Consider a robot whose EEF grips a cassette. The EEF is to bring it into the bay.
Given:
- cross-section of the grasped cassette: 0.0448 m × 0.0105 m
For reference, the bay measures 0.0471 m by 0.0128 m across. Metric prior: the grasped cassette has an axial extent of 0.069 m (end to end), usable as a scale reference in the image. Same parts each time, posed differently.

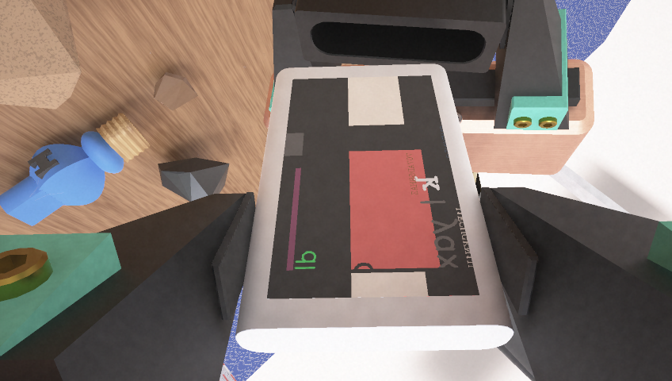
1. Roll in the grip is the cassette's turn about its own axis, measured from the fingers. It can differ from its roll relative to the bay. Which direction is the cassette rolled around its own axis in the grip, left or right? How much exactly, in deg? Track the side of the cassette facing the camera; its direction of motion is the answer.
0°
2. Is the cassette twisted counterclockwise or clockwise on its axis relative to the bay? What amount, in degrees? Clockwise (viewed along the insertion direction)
0°
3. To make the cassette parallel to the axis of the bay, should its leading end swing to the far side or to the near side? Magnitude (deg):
Near side, 18°

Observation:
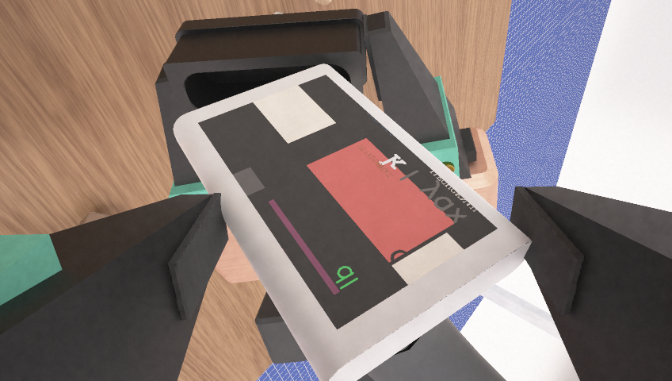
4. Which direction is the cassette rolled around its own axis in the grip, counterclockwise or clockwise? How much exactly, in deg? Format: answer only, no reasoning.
Clockwise, 1°
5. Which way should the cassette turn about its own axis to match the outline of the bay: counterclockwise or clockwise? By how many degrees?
Counterclockwise, 2°

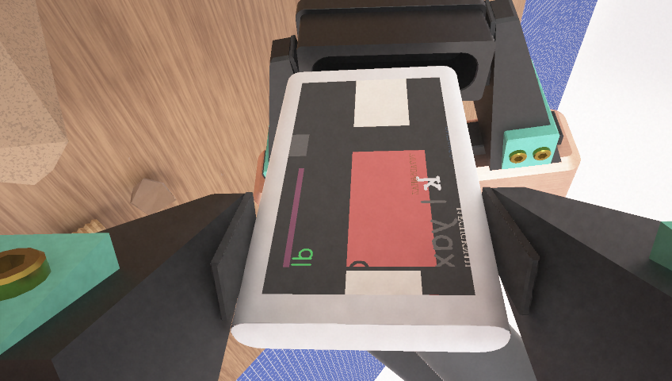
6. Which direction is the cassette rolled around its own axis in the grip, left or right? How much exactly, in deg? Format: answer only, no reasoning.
Left, 3°
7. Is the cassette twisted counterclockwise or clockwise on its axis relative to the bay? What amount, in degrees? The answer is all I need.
Counterclockwise, 3°
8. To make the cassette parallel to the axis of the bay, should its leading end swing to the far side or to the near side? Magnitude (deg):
Near side, 2°

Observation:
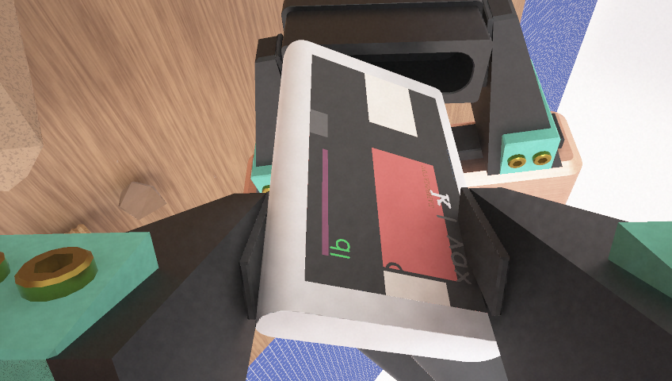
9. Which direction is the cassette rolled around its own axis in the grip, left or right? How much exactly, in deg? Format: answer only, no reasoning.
Right, 25°
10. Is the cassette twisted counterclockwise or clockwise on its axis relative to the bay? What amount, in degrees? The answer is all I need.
Clockwise, 25°
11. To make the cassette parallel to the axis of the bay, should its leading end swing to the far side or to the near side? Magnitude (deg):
Far side, 1°

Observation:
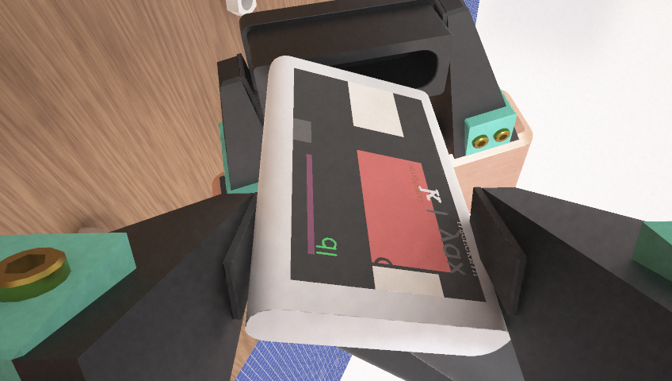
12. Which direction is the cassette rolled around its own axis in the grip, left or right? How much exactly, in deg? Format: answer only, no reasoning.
Right, 20°
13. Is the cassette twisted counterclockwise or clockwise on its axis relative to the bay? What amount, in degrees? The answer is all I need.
Clockwise, 21°
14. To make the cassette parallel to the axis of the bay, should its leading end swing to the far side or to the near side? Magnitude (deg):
Near side, 7°

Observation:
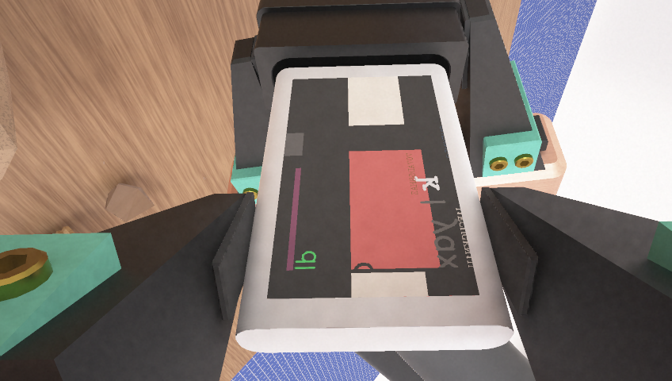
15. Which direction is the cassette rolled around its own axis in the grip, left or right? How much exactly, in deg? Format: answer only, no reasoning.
0°
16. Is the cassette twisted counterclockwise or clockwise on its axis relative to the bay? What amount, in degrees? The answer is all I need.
0°
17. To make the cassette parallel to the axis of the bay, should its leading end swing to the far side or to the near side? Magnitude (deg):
0°

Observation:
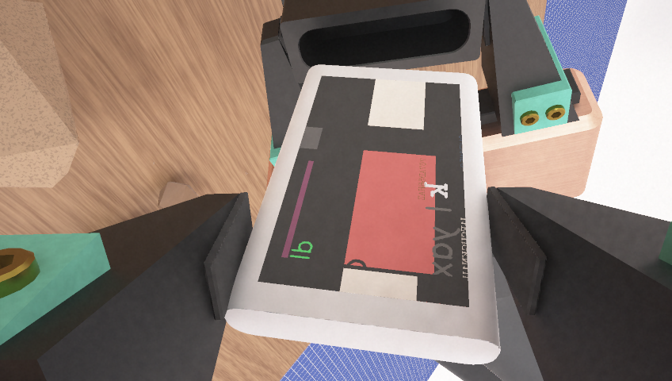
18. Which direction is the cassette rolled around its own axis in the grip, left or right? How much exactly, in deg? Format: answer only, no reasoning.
0°
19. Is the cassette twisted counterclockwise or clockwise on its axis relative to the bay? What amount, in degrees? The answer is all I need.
Clockwise, 7°
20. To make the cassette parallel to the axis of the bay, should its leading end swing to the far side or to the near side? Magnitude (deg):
Near side, 2°

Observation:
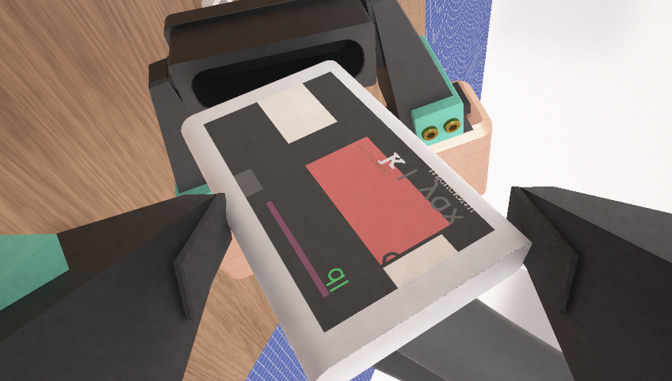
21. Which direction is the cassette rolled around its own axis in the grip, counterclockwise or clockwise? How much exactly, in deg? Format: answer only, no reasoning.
Counterclockwise, 4°
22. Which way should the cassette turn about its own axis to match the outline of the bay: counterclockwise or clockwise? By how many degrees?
Counterclockwise, 1°
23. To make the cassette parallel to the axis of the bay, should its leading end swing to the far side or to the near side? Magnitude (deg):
Near side, 1°
